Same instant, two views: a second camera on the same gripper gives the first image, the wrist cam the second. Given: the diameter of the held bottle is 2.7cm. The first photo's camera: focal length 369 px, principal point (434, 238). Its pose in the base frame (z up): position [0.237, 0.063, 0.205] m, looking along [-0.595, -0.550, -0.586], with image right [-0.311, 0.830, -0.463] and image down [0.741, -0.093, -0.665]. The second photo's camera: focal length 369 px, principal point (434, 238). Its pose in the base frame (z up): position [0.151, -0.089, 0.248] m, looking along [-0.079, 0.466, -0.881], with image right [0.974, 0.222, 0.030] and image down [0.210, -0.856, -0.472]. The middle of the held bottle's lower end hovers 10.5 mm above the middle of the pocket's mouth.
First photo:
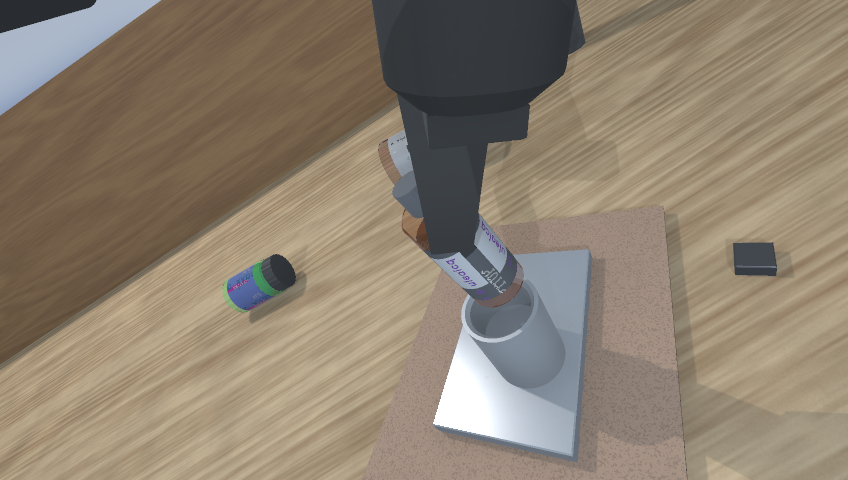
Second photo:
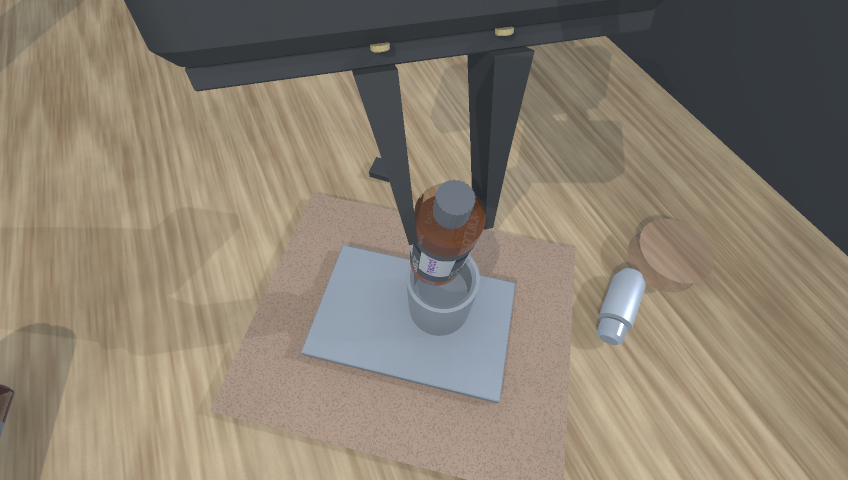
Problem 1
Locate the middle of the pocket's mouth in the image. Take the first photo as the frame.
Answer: (498, 305)
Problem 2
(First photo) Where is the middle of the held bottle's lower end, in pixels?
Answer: (499, 284)
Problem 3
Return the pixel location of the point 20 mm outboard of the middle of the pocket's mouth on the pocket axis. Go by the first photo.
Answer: (482, 281)
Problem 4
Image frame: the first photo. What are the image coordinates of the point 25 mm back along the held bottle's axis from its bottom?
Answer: (471, 254)
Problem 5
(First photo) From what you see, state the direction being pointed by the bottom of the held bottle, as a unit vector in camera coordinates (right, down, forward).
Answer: [0.57, 0.58, 0.57]
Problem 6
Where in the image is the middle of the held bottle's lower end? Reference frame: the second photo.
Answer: (435, 260)
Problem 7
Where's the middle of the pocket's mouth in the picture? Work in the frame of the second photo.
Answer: (443, 276)
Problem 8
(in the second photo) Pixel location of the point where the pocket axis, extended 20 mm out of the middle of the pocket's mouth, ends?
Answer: (445, 261)
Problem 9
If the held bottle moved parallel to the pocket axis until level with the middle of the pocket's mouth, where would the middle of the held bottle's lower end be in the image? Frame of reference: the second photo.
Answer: (435, 269)
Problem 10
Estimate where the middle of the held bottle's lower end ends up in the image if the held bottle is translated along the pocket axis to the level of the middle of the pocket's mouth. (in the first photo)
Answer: (506, 296)
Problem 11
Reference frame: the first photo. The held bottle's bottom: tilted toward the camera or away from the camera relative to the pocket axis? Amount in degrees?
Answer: 0 degrees
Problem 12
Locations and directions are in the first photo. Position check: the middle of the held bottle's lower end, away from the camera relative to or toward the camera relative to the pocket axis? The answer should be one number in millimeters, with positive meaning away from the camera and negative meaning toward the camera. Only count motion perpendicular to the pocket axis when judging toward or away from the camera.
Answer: +2.0
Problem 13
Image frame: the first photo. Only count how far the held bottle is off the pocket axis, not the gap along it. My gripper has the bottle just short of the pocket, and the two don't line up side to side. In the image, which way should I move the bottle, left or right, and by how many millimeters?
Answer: Left, 5.9 mm
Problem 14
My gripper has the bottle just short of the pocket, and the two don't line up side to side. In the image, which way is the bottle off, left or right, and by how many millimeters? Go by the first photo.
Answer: Right, 5.9 mm
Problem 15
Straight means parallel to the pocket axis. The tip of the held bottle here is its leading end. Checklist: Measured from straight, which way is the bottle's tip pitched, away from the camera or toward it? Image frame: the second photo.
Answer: The tip is pitched 7° away from the camera.
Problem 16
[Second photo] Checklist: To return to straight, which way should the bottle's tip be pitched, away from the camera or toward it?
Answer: The tip should be pitched 7° toward the camera.
